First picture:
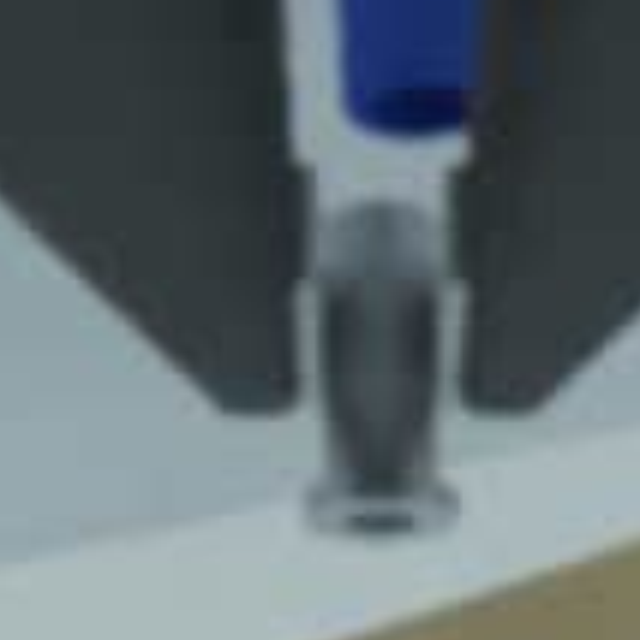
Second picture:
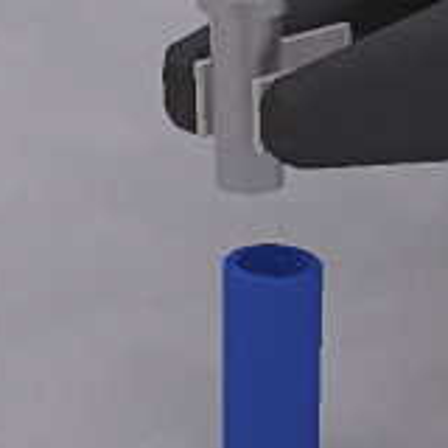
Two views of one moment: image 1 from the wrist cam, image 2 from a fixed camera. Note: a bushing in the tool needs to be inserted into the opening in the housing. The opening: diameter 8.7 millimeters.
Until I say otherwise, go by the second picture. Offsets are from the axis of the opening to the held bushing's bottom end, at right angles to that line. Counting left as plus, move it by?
-2.8 mm
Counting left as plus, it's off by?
2.8 mm
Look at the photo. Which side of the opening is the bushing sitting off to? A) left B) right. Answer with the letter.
A
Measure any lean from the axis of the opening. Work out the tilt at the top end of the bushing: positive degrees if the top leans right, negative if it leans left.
-2°
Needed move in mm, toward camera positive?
2.3 mm
